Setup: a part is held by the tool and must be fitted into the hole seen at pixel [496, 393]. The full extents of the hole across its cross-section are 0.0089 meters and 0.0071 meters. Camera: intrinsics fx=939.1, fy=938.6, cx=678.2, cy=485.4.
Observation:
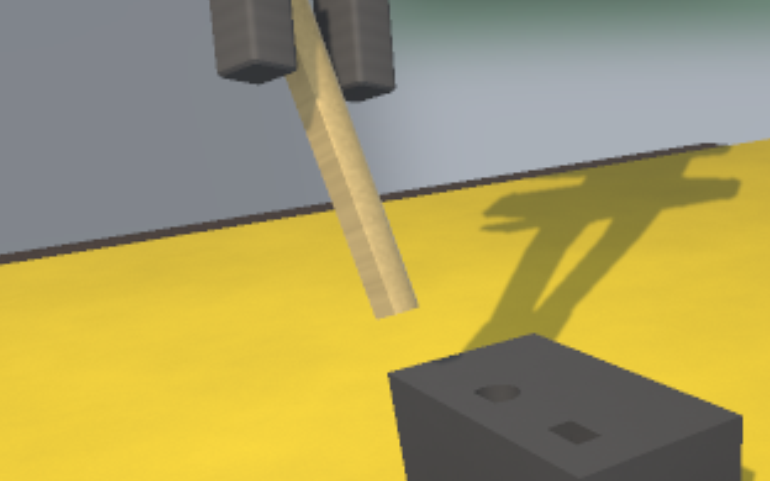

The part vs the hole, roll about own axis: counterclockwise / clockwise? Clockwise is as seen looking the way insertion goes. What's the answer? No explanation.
counterclockwise
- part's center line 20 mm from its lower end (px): [355, 200]
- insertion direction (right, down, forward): [0.03, 0.89, 0.46]

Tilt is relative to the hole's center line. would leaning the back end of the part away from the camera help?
no

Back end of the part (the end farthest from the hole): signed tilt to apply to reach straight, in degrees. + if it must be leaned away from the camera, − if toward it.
-14°
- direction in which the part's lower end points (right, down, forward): [0.28, 0.92, 0.27]
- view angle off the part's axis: 89 degrees
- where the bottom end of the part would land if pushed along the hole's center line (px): [409, 388]
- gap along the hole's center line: 14.2 mm
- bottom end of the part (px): [396, 313]

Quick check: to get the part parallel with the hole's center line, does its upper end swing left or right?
right

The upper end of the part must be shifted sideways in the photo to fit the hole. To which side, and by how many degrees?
Right, 11°

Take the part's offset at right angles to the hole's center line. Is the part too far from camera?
Yes

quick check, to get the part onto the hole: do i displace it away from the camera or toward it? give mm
toward the camera, 7.6 mm
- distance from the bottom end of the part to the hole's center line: 16.9 mm
